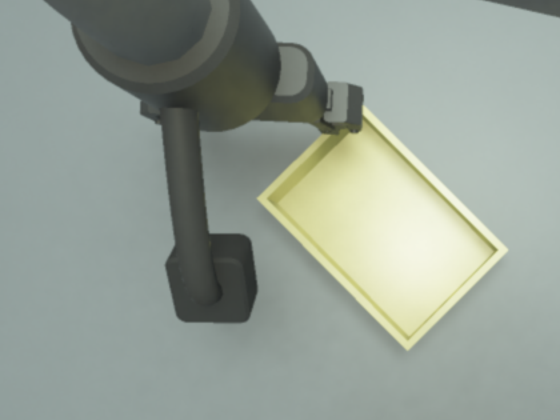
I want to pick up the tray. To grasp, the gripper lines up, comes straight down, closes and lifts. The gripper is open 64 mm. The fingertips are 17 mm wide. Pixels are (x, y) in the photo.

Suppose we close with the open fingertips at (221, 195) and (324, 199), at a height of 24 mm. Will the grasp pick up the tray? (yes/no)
yes
